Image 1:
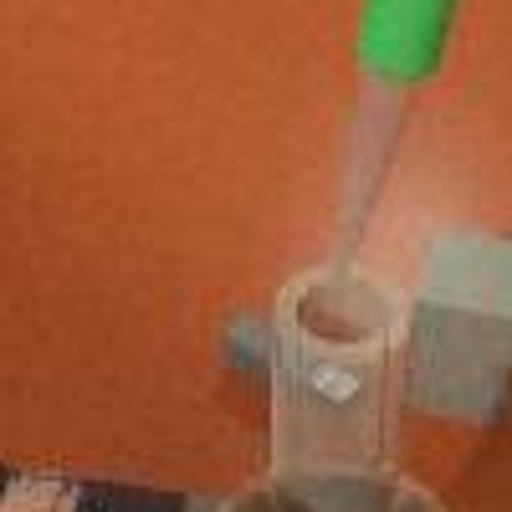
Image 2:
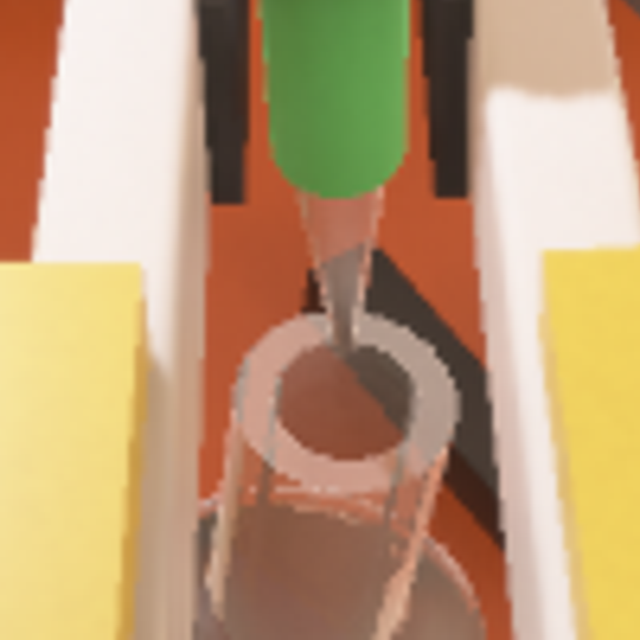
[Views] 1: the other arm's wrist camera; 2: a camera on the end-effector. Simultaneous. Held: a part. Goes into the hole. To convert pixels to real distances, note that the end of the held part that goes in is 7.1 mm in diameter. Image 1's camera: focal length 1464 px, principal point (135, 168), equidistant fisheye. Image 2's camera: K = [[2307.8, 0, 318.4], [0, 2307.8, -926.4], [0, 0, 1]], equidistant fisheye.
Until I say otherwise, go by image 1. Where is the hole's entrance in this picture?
(343, 311)

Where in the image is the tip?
(333, 289)

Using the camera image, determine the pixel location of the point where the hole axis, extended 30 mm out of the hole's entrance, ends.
(349, 114)

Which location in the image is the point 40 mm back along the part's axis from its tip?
(406, 18)

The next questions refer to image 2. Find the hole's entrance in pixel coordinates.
(346, 400)

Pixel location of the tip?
(344, 349)

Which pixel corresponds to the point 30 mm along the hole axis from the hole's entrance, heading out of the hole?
(388, 192)

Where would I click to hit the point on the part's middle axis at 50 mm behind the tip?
(335, 31)

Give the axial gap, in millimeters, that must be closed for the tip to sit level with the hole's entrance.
5 mm

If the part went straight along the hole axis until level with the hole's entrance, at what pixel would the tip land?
(338, 380)

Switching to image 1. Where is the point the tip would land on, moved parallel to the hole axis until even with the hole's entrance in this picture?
(332, 319)

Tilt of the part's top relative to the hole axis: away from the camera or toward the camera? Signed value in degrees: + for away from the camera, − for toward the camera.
-1

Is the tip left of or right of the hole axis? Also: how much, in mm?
left, 1 mm

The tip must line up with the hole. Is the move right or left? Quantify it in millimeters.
right, 1 mm

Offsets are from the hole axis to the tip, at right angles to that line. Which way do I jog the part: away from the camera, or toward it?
away

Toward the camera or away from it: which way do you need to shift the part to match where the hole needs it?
Away

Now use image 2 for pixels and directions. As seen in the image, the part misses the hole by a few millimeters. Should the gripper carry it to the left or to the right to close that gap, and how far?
To the right, 1 mm

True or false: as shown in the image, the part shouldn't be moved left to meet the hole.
True

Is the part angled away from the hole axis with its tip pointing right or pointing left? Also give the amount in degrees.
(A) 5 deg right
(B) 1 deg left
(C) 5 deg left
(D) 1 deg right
A
